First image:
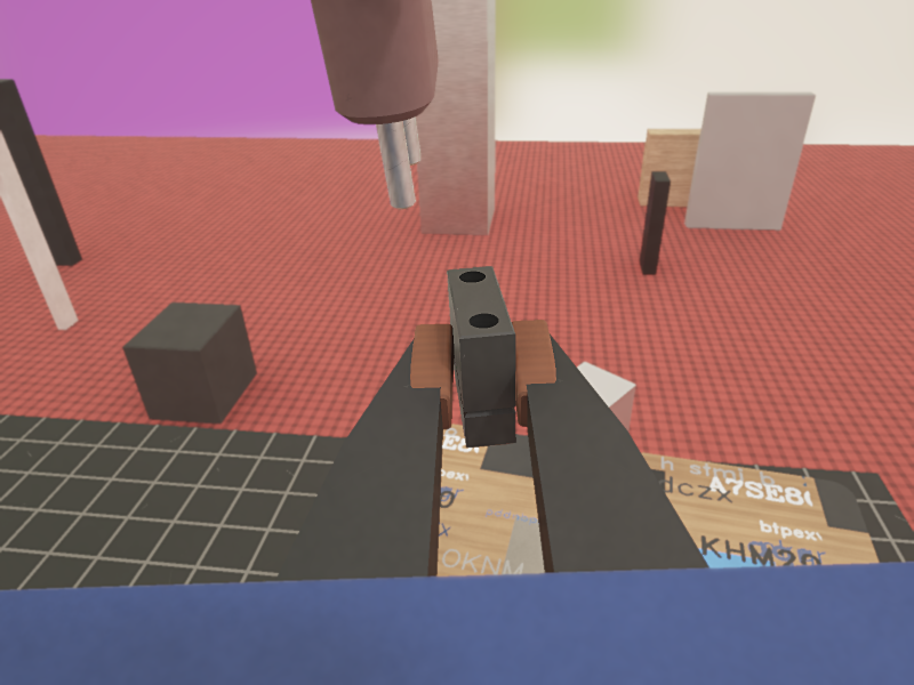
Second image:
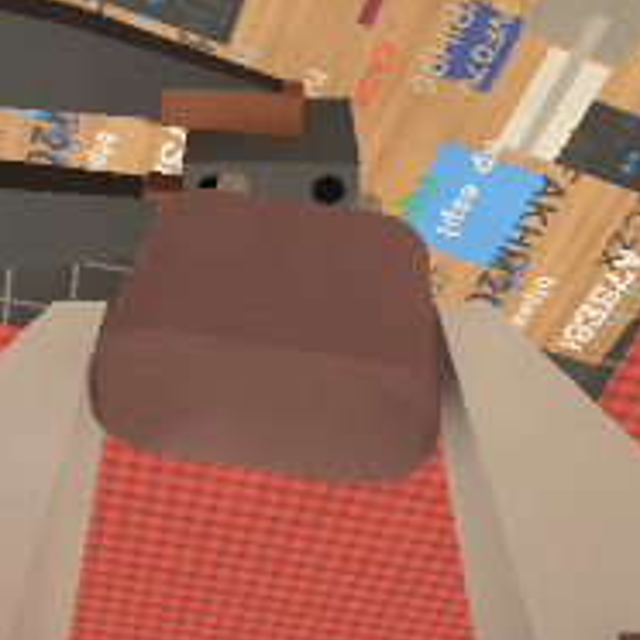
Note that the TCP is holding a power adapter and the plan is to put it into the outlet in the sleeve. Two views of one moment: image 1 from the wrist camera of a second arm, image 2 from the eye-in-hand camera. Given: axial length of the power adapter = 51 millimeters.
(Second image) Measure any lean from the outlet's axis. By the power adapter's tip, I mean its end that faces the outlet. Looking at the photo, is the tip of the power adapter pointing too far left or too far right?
It's pointing too far right.
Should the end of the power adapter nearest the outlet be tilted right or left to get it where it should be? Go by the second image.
left
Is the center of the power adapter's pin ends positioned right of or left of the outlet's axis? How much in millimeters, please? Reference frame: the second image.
4.4 mm right
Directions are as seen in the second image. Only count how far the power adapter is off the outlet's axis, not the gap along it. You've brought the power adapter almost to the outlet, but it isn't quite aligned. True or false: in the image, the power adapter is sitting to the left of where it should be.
False
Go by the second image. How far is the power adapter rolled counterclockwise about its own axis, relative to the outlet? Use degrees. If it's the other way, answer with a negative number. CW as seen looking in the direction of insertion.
-6
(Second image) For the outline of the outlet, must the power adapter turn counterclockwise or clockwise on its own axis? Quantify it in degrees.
6° counterclockwise
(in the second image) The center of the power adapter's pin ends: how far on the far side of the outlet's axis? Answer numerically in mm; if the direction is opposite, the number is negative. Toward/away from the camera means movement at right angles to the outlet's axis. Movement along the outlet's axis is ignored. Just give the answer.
-11.6
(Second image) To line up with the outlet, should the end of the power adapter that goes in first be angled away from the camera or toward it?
toward
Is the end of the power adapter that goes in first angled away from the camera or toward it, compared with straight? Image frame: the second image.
away
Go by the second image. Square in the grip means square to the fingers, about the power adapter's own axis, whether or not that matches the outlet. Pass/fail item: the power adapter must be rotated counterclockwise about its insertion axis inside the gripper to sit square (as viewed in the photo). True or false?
True
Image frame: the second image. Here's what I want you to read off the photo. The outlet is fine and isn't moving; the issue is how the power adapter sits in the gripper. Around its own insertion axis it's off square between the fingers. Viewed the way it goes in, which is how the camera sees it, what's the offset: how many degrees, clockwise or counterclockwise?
6 degrees clockwise
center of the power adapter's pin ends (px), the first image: (407, 182)
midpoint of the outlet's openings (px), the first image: (477, 297)
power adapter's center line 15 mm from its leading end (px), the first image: (393, 98)
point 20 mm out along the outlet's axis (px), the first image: (473, 200)
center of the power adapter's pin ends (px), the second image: (300, 195)
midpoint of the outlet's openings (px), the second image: (271, 190)
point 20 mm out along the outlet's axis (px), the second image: (271, 254)
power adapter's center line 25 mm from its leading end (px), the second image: (284, 285)
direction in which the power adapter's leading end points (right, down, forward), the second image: [0.10, -0.52, 0.85]
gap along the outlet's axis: 22.9 mm
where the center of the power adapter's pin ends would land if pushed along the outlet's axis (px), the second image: (296, 125)
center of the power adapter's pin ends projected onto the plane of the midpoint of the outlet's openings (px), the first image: (418, 293)
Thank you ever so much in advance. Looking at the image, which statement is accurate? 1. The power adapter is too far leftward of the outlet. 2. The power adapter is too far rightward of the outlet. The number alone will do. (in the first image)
1
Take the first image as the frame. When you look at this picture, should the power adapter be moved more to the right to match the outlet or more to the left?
right
